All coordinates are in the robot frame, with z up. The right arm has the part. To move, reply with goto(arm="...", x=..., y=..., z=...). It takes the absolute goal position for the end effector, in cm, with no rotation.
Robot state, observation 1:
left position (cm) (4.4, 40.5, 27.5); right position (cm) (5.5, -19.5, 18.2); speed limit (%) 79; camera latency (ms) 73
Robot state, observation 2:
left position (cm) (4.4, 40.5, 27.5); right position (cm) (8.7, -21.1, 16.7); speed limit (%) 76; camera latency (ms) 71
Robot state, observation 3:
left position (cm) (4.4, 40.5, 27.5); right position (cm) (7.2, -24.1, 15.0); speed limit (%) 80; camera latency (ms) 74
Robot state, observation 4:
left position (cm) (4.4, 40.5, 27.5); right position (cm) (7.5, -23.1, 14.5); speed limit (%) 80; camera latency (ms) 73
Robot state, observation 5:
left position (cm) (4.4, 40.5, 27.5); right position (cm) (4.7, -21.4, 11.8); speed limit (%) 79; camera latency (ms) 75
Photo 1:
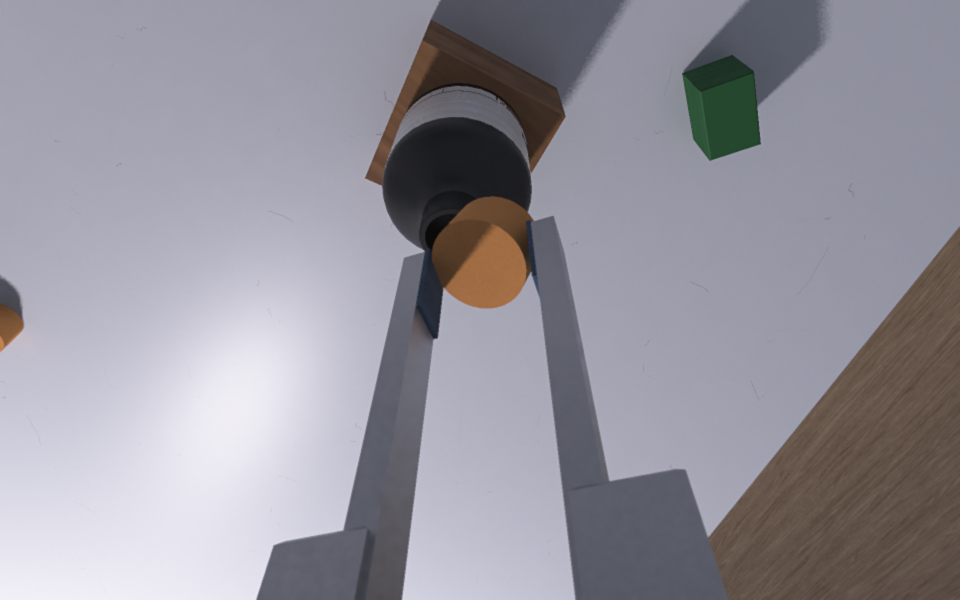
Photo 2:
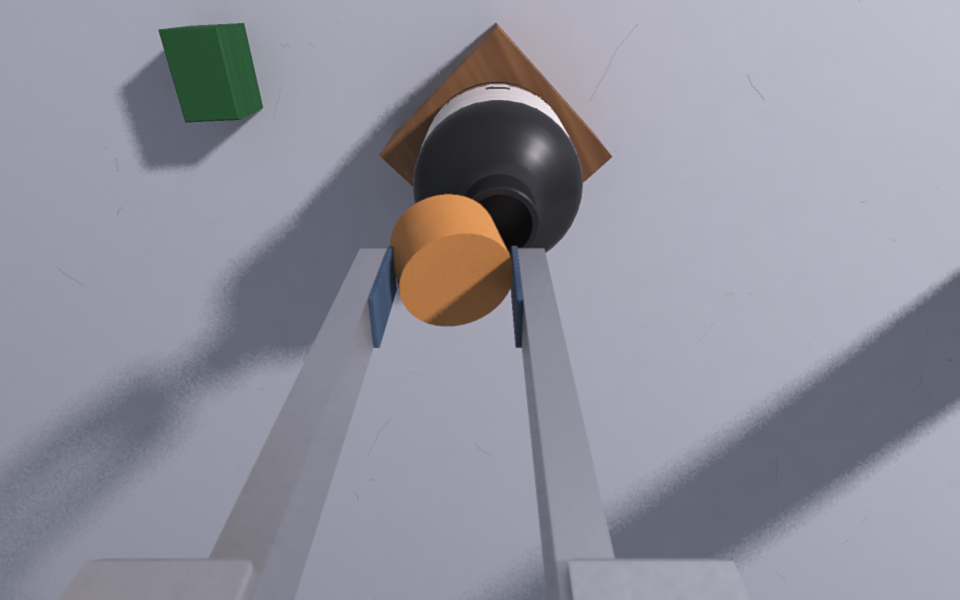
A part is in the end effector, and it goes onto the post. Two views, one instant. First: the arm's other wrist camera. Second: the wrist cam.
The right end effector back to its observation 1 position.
goto(arm="right", x=5.5, y=-19.5, z=18.2)

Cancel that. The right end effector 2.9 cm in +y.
goto(arm="right", x=4.7, y=-18.5, z=11.8)
